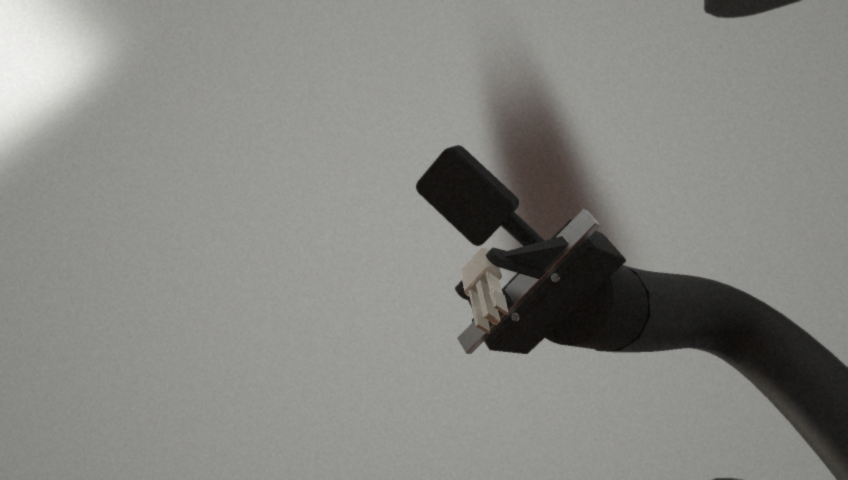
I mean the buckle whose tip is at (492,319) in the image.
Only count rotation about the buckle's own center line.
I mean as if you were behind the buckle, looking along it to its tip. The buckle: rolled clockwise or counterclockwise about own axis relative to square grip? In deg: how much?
0.0°

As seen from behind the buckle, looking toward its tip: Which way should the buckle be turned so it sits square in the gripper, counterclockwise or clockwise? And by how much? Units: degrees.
0.0°
